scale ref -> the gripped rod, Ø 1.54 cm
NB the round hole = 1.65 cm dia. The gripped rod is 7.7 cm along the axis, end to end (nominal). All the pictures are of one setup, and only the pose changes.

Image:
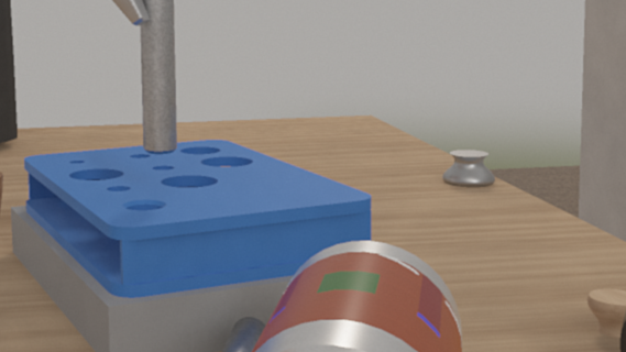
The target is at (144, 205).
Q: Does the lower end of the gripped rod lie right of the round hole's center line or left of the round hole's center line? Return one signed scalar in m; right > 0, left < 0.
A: 0.0078
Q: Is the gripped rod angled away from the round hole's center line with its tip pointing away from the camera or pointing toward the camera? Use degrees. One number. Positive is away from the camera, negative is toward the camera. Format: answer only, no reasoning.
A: 0
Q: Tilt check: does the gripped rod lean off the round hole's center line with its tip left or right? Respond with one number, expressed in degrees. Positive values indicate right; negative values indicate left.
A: 0
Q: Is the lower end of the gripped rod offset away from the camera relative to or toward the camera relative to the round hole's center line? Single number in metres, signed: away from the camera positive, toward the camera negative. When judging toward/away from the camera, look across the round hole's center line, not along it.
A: 0.0149
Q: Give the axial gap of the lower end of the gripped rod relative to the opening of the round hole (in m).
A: 0.0209 m

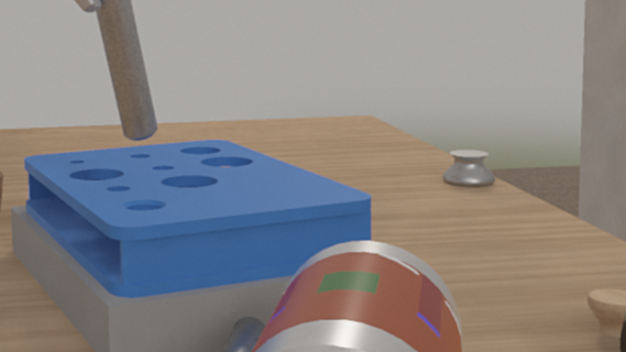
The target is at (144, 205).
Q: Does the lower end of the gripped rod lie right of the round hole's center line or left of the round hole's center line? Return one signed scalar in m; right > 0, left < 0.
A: -0.0004
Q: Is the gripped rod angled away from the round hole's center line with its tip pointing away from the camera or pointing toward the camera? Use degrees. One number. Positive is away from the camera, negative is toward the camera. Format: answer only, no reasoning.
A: 15
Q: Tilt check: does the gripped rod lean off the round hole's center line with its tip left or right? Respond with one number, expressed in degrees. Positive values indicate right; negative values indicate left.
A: 10
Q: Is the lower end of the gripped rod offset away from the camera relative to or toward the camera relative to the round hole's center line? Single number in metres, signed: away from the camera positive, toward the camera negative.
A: 0.0001
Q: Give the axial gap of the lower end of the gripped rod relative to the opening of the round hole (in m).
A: 0.0316 m

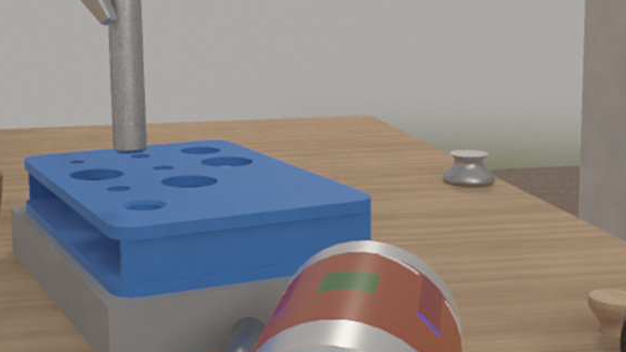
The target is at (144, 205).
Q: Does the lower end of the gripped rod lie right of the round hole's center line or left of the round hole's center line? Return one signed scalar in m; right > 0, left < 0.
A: -0.0056
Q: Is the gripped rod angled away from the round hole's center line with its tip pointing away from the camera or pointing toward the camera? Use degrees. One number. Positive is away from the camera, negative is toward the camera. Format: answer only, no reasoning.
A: -5
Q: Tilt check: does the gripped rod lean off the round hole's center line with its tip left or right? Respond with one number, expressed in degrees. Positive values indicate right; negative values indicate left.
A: 1
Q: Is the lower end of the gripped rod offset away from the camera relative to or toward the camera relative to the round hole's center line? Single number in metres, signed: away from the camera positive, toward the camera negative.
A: 0.0124
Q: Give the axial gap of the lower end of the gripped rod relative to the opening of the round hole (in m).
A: 0.0215 m

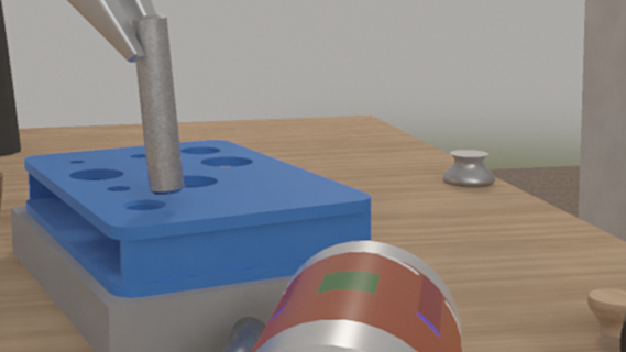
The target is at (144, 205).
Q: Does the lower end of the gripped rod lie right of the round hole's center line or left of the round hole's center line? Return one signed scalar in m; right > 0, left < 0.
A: 0.0101
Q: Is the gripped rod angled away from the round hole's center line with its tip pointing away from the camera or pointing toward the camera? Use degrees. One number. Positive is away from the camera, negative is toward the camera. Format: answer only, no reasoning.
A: -3
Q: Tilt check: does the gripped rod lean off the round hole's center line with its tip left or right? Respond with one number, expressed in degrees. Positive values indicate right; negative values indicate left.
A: 5
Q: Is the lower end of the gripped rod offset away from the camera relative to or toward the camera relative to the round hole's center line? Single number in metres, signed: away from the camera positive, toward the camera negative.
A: -0.0058
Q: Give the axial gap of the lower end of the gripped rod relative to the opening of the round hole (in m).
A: 0.0069 m

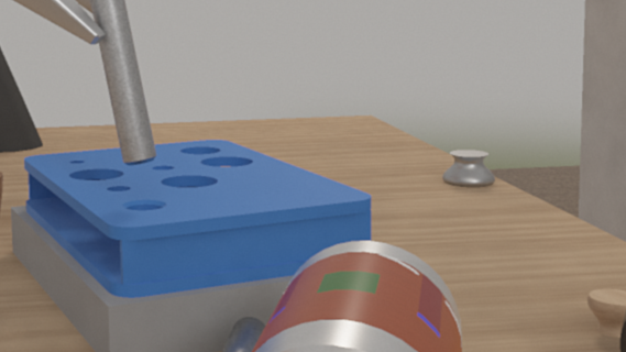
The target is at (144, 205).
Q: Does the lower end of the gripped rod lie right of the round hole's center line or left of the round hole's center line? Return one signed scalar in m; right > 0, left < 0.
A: -0.0011
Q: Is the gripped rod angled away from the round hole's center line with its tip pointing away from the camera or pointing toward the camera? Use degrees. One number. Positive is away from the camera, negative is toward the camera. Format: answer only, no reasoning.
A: -6
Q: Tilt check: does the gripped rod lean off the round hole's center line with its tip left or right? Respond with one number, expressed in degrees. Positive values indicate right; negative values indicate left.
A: 10
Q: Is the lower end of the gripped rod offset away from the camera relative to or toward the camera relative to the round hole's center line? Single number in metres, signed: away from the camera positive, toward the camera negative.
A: 0.0073
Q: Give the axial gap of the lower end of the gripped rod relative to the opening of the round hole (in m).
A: 0.0176 m

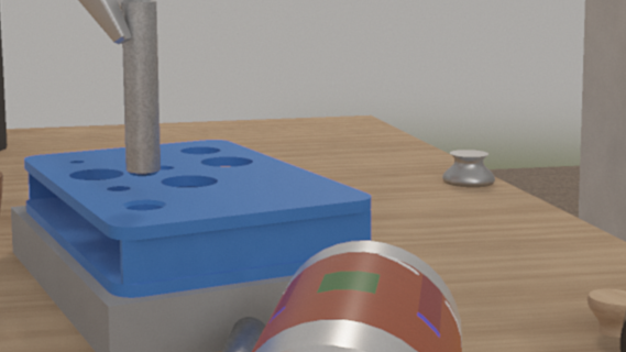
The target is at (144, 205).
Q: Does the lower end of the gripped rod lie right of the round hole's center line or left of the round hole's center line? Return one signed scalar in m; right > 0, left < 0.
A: 0.0000
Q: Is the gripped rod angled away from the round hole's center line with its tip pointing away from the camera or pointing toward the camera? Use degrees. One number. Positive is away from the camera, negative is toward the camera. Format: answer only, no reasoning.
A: 0
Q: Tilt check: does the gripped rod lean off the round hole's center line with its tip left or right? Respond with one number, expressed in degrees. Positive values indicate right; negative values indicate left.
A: 0
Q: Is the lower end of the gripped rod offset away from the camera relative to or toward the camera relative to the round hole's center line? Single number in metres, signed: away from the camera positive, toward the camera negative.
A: 0.0000
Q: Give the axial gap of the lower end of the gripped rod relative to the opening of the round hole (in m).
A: 0.0141 m

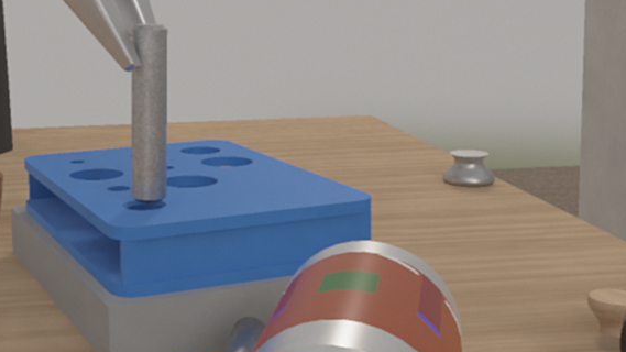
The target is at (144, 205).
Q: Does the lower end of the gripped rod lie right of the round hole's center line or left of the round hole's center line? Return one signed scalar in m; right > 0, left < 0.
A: 0.0021
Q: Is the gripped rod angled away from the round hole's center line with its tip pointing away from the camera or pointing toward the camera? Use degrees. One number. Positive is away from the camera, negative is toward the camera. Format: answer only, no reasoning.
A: 0
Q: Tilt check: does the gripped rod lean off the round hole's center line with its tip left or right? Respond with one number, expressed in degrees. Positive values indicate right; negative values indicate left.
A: -2
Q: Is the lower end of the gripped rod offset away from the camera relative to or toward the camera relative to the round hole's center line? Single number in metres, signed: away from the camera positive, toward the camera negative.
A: -0.0016
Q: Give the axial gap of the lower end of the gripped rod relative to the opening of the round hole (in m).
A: 0.0025 m

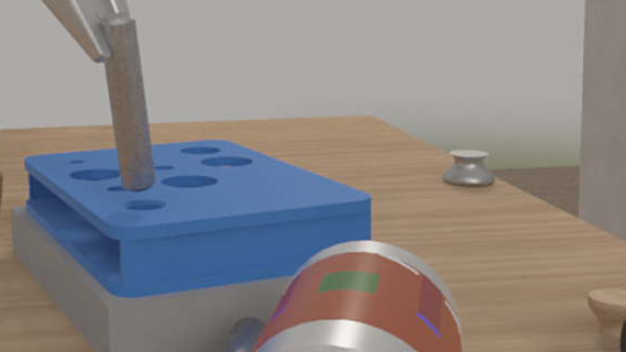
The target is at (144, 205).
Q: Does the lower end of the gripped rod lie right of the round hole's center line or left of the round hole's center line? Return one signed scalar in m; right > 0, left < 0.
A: -0.0020
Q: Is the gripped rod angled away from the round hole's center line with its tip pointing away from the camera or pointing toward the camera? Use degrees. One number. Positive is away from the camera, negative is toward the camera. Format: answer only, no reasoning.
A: 11
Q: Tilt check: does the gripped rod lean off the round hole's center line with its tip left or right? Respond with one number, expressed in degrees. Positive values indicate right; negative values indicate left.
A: 6
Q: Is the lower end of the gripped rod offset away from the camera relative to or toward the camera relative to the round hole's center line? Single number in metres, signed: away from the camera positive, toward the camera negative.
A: -0.0029
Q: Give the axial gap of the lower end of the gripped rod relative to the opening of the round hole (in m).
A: 0.0092 m
